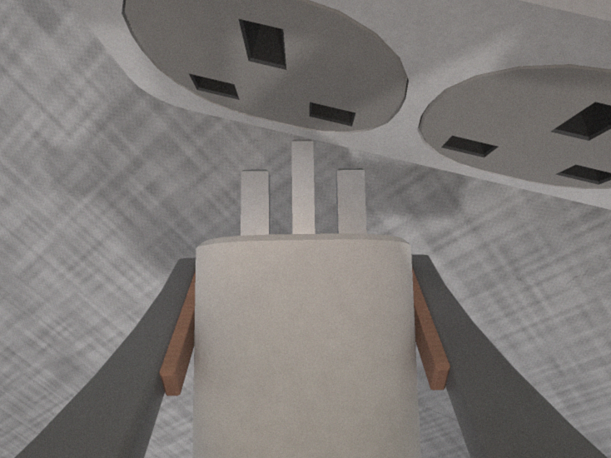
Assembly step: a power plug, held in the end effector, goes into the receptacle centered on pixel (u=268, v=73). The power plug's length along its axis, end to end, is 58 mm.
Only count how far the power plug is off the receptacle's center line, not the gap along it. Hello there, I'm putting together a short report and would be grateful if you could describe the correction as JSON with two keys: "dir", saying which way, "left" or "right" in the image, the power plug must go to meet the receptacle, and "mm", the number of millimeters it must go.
{"dir": "left", "mm": 9.8}
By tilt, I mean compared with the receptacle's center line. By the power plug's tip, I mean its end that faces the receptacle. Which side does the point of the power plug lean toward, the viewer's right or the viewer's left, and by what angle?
The viewer's left, 14°
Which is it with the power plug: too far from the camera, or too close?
Too far from the camera, 21.2 mm.
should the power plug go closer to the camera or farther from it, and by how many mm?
closer to the camera, 21.2 mm
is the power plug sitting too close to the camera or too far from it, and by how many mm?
too far from the camera, 21.2 mm
